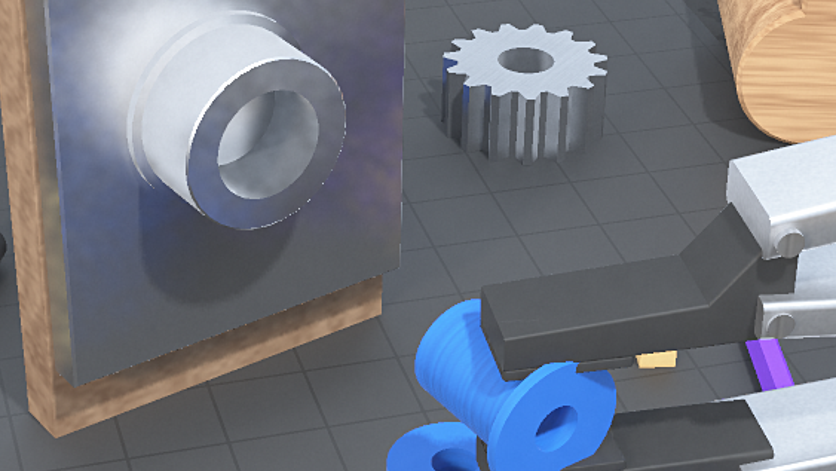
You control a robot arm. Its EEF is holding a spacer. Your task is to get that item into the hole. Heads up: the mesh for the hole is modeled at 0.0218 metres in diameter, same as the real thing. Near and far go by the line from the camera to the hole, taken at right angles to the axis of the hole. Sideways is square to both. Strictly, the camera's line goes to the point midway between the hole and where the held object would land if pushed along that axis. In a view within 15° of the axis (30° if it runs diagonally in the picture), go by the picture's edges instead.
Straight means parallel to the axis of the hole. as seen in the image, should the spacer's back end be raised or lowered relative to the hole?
it should be raised.
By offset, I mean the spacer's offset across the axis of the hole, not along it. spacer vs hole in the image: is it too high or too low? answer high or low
low
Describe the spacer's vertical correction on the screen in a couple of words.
Move it up
